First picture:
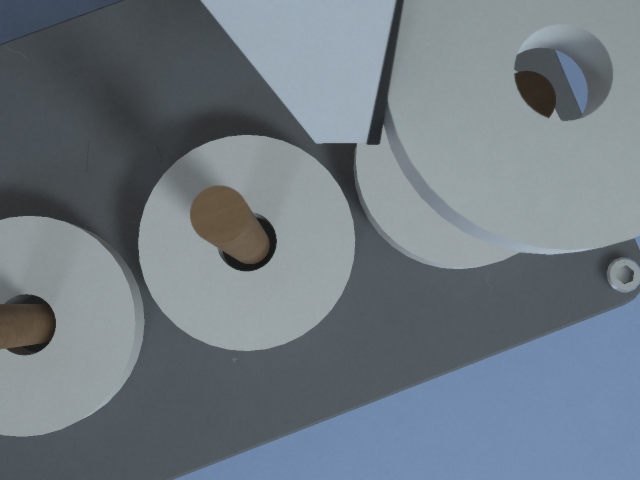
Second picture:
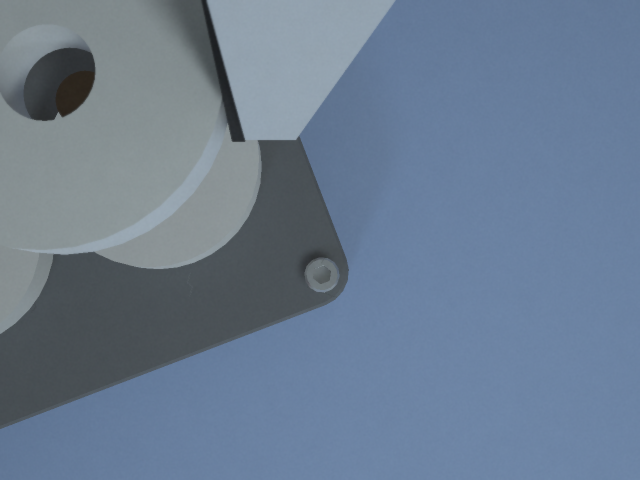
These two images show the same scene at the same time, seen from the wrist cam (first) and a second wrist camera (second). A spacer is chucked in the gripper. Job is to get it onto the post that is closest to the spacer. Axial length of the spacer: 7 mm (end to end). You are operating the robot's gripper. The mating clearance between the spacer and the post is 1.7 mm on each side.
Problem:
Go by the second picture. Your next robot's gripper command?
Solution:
It's lined up and straight, so push it straight on.
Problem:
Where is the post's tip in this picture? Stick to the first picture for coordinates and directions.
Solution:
(527, 98)
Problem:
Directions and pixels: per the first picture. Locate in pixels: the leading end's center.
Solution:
(542, 91)
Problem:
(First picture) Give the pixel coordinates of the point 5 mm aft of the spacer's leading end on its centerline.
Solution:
(556, 78)
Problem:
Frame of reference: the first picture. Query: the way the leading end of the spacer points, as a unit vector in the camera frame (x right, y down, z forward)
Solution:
[0.00, 0.09, 1.00]
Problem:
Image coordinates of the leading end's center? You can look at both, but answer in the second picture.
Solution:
(68, 91)
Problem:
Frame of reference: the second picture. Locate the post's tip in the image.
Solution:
(84, 98)
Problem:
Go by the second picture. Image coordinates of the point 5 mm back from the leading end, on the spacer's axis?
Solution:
(53, 78)
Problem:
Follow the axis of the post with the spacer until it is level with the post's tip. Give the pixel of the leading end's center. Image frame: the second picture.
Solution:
(84, 105)
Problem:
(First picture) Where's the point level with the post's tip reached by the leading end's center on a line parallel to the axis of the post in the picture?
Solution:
(527, 105)
